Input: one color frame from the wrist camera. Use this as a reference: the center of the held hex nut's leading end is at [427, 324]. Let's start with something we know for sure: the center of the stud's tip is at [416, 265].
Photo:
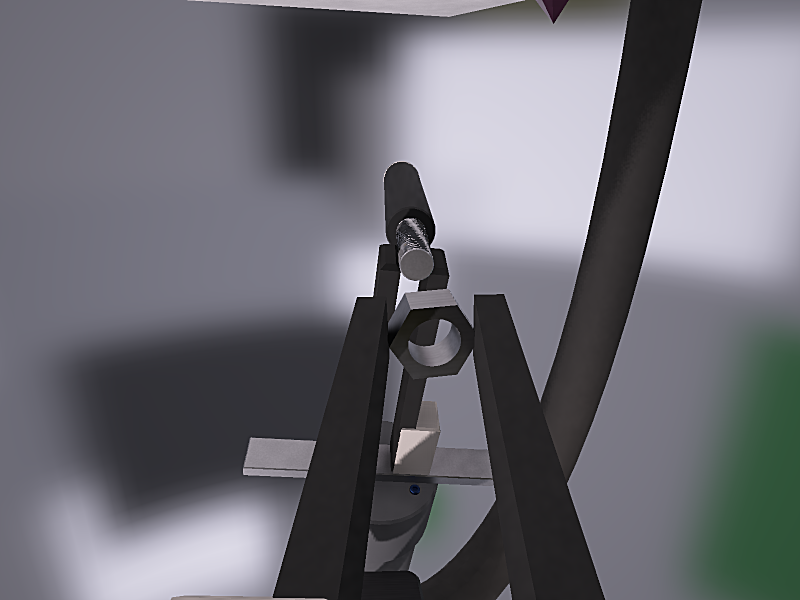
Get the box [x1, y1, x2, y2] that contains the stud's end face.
[399, 248, 433, 281]

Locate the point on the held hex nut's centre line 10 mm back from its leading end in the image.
[434, 342]

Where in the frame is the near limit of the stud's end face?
[413, 249]

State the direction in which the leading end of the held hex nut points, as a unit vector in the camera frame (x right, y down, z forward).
[-0.12, -0.40, 0.91]

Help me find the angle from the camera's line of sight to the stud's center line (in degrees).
21°

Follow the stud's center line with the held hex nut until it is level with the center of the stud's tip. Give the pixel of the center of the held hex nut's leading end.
[416, 264]

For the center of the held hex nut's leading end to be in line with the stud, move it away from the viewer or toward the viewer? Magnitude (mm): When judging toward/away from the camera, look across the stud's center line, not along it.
0 mm

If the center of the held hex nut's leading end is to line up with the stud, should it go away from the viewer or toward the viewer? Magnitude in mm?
0 mm

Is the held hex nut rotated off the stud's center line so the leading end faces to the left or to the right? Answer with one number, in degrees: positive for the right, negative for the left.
-6

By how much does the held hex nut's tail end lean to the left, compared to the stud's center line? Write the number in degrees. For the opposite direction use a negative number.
-6
